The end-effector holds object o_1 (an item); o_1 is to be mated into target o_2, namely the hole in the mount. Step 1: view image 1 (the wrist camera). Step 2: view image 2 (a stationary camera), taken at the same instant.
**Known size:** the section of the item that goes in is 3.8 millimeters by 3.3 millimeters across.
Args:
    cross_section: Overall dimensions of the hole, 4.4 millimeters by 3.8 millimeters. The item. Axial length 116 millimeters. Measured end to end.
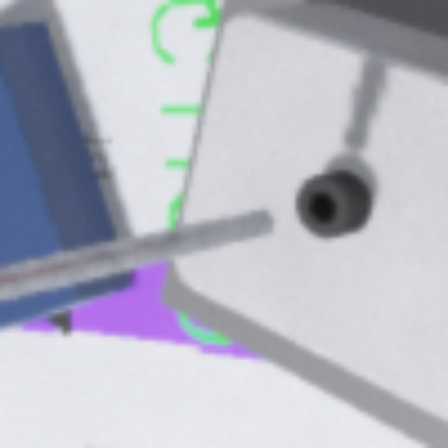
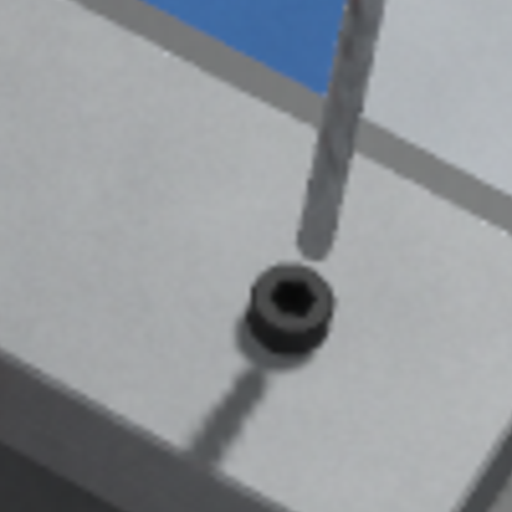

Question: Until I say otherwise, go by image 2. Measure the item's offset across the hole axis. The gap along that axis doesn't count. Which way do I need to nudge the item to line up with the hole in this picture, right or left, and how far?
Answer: Left, 1.0 mm
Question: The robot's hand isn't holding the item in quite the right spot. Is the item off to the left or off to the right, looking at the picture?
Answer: It's off to the right.
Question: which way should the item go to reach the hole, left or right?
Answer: left
